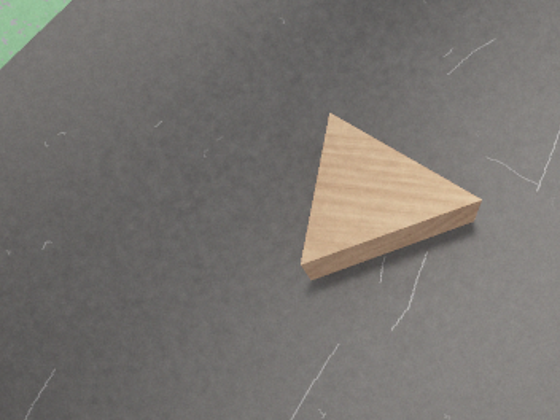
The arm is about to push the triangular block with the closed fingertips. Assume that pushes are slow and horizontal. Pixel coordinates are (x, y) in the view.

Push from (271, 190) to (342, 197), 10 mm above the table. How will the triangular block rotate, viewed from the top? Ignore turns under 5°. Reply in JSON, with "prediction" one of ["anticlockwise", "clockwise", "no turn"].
{"prediction": "no turn"}
